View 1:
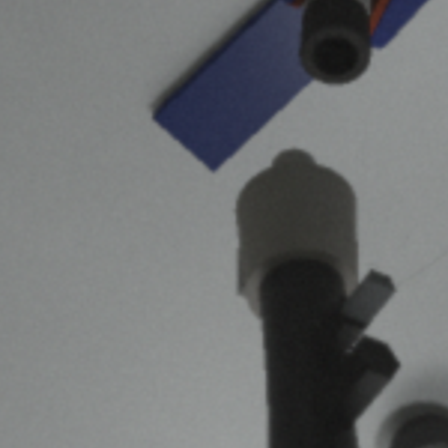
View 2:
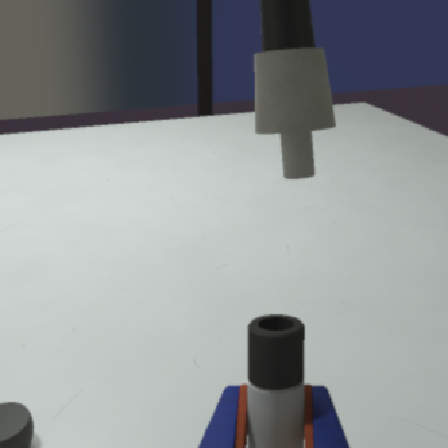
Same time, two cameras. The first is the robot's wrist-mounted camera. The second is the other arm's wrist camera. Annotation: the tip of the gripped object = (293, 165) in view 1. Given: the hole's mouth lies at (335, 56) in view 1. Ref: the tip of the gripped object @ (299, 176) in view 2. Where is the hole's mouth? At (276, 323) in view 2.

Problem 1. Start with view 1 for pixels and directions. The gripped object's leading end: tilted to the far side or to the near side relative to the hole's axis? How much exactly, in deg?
Near side, 1°
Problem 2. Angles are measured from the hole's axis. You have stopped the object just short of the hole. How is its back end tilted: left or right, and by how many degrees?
Right, 5°
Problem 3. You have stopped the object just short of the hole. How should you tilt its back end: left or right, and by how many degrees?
Left, 5°
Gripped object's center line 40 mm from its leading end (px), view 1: (310, 410)
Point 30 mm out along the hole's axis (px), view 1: (330, 183)
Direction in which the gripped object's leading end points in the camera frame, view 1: [-0.10, -0.55, 0.83]
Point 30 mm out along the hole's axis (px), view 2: (276, 158)
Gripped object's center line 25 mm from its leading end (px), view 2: (288, 39)
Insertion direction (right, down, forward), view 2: [-0.01, 1.00, 0.05]
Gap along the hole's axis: 26 mm
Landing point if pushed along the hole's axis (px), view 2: (298, 319)
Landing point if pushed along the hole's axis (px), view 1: (301, 55)
